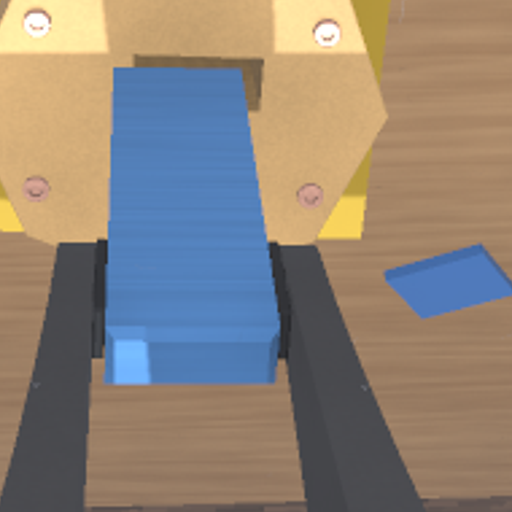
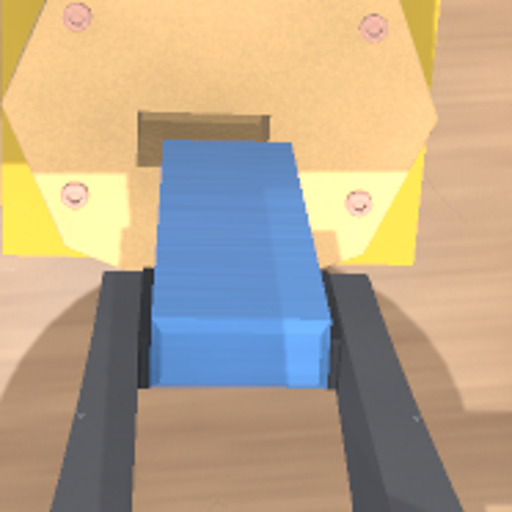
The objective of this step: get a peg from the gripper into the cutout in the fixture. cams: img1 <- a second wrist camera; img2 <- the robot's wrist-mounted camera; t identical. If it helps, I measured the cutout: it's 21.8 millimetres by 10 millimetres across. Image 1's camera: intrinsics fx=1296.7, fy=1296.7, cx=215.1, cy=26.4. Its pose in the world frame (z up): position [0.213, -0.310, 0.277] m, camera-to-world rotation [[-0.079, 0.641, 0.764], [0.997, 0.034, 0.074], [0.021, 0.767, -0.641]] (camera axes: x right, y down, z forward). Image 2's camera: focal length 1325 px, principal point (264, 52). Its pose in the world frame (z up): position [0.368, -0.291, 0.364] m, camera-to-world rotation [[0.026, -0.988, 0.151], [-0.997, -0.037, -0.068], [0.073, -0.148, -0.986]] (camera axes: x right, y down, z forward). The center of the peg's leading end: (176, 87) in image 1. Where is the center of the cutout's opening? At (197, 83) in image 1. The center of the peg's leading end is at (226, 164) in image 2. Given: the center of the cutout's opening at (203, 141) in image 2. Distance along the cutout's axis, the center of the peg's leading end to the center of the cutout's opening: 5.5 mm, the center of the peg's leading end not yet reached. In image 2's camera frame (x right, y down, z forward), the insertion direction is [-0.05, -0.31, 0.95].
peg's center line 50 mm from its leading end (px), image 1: (187, 277)
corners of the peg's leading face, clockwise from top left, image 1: (120, 69), (232, 71), (230, 105), (119, 103)
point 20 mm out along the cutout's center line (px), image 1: (202, 139)
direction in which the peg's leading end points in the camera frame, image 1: [-0.06, -0.45, 0.89]
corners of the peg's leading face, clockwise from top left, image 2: (170, 144), (283, 146), (281, 183), (169, 181)
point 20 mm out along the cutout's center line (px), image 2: (204, 190)
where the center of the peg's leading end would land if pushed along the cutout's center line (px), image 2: (225, 151)
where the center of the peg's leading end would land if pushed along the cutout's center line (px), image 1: (175, 73)
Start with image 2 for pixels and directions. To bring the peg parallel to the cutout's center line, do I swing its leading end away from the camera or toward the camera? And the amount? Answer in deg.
toward, 3°
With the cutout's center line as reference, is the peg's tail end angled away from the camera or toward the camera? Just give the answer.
toward
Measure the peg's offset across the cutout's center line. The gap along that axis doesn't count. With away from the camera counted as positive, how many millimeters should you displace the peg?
-2.0 mm
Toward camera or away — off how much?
2.0 mm away from the camera.
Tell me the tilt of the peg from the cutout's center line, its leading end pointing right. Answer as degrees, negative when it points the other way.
0
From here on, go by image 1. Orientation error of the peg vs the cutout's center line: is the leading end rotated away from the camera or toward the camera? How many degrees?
toward, 3°
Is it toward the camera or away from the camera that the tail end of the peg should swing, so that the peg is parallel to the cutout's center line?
toward
